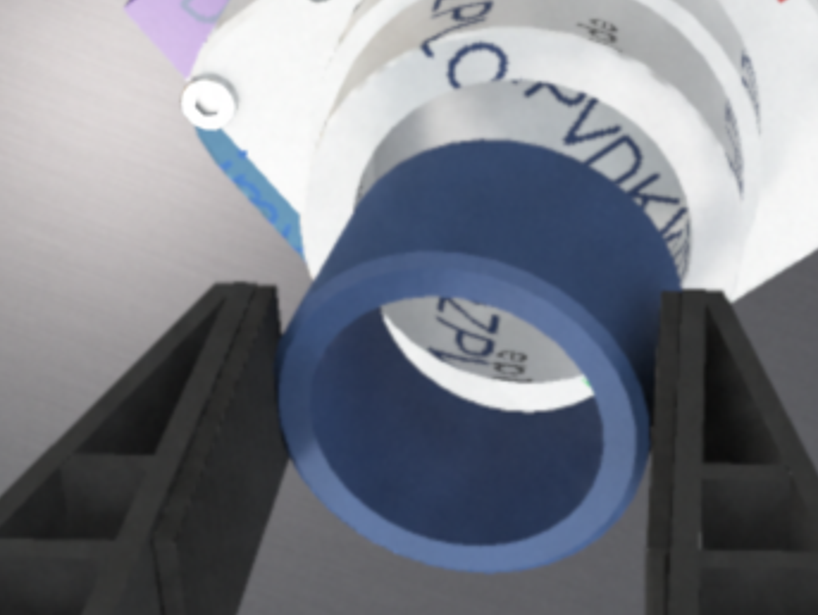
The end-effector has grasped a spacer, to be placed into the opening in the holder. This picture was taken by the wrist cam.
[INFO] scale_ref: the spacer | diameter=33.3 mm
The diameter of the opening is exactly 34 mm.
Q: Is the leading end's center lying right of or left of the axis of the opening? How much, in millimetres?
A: 0.1 mm left
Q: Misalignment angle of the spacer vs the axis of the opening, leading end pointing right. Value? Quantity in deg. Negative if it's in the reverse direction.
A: 6
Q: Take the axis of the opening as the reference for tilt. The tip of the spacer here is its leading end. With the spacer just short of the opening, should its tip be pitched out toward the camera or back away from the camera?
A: Back away from the camera
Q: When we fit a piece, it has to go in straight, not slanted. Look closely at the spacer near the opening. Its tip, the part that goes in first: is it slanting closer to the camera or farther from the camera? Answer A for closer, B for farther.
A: A
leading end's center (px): (509, 297)
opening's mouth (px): (522, 237)
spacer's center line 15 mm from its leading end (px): (473, 383)
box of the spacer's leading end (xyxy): [338, 139, 683, 441]
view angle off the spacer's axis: 33°
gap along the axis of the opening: 12.3 mm
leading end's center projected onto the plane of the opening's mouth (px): (520, 238)
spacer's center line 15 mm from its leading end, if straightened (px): (494, 378)
